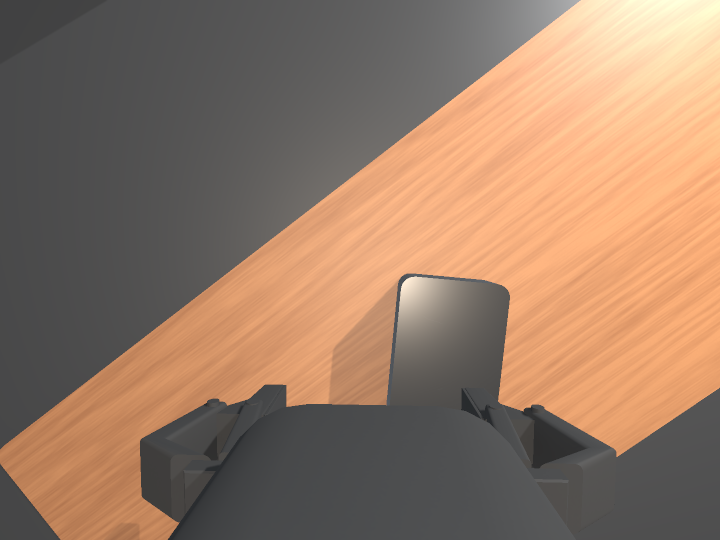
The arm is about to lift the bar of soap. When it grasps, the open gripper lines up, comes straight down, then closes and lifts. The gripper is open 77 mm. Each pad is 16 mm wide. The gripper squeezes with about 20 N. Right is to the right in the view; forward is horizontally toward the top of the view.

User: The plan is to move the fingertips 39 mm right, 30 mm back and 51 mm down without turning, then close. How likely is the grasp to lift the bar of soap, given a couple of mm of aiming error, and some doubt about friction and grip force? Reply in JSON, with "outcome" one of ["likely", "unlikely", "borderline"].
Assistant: {"outcome": "likely"}
